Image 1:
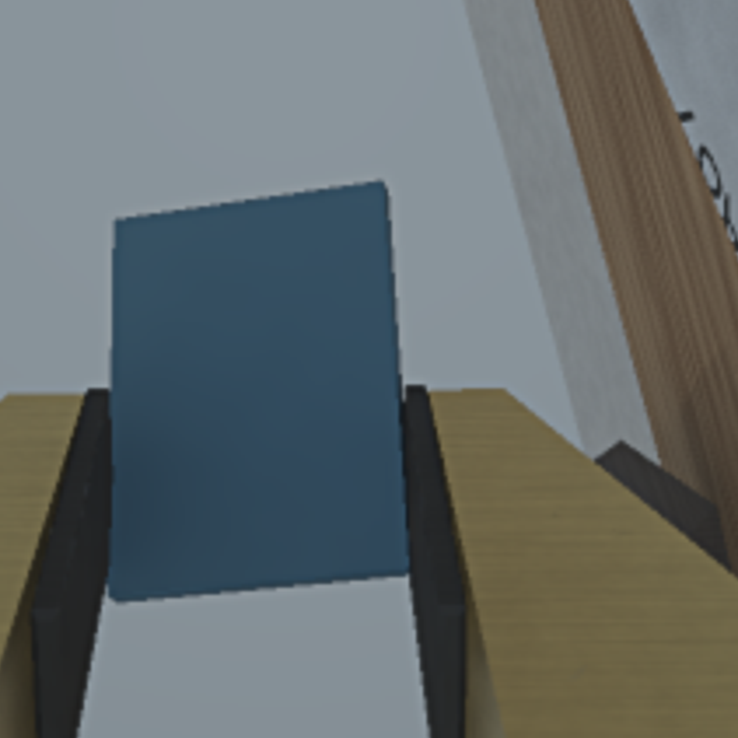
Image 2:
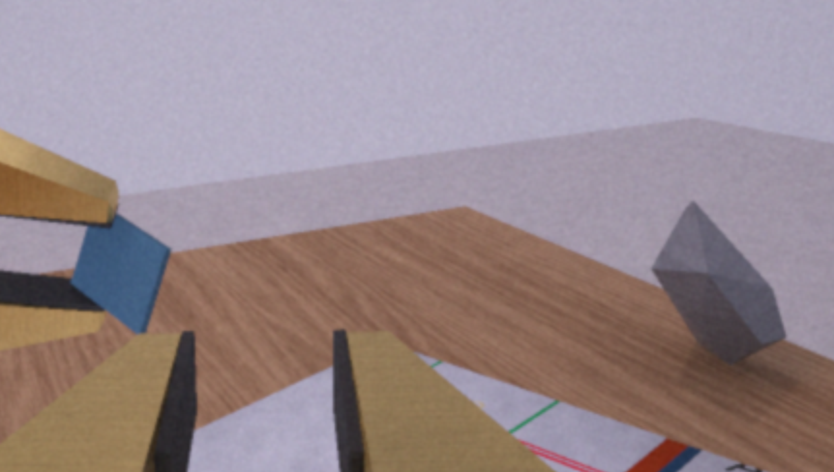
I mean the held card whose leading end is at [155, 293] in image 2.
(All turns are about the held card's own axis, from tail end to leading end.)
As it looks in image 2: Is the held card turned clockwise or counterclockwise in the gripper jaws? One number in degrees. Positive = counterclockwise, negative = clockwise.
-15
